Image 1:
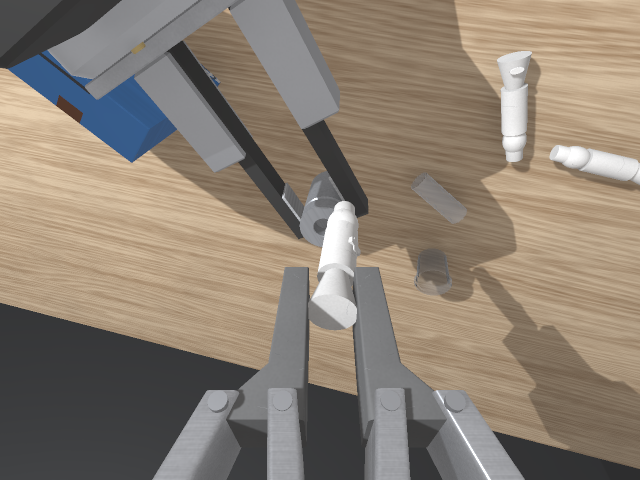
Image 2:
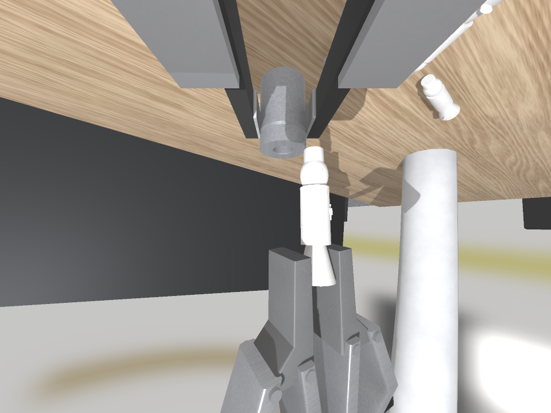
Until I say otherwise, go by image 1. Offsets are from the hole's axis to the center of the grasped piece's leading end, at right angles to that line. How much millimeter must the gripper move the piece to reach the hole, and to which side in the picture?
8.0 mm to the left
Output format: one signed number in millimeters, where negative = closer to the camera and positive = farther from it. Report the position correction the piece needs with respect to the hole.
13.6
